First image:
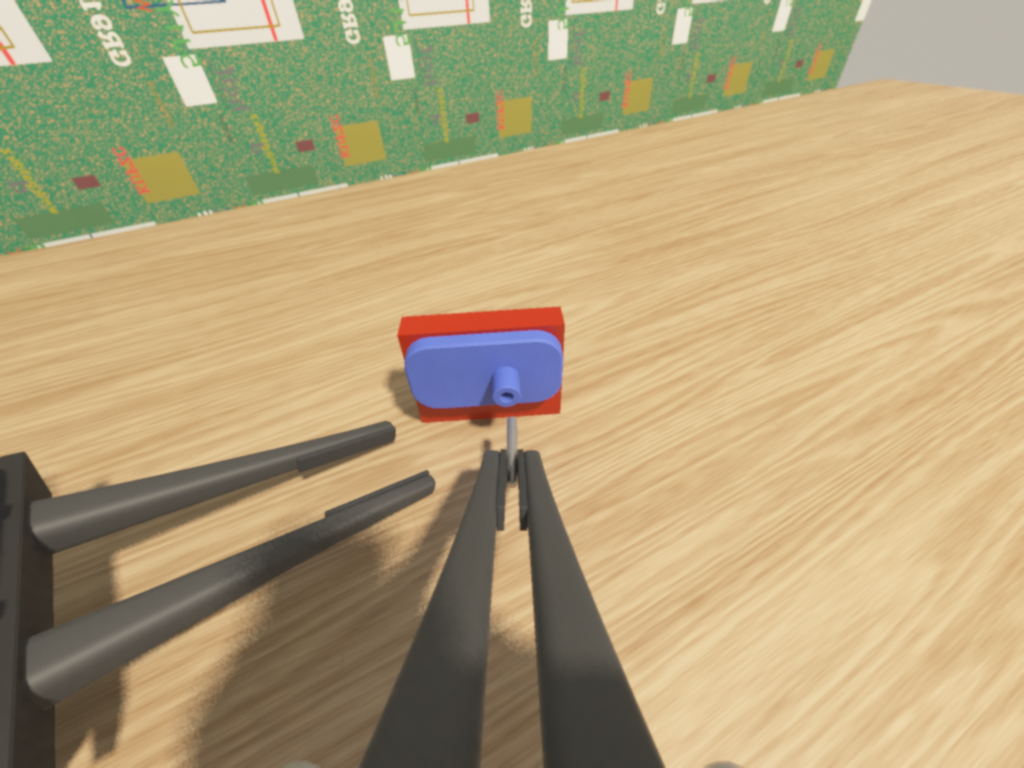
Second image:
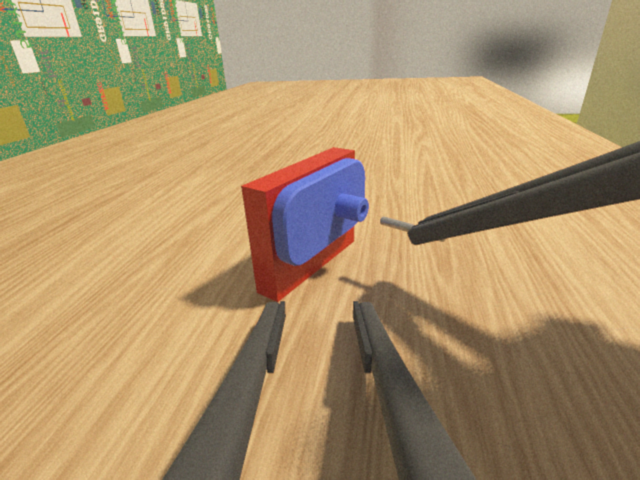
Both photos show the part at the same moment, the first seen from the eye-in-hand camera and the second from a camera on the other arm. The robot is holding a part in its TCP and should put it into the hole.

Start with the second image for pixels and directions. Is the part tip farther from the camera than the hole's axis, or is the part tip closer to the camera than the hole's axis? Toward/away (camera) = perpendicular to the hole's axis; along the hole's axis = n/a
Farther
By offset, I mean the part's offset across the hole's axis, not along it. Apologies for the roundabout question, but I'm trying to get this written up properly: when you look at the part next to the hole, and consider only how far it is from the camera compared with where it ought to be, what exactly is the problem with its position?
It's too far from the camera
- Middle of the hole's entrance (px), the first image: (506, 397)
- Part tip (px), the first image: (511, 419)
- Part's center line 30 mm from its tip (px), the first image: (511, 483)
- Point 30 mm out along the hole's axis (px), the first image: (510, 456)
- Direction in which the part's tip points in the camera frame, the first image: [0.00, -0.69, 0.72]
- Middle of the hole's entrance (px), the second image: (363, 210)
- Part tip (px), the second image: (381, 220)
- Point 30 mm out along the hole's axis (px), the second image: (423, 224)
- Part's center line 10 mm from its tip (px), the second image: (400, 225)
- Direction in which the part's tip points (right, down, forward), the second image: [-0.78, -0.28, 0.55]
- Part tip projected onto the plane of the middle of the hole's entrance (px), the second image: (364, 216)
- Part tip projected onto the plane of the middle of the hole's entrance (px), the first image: (510, 403)
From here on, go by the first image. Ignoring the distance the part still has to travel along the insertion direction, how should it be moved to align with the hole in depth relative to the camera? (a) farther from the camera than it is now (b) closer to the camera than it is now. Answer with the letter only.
b
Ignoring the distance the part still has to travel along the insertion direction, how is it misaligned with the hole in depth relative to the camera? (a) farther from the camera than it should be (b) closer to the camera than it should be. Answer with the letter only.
a
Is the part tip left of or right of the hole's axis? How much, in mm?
Right, 1.6 mm
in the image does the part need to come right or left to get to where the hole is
left
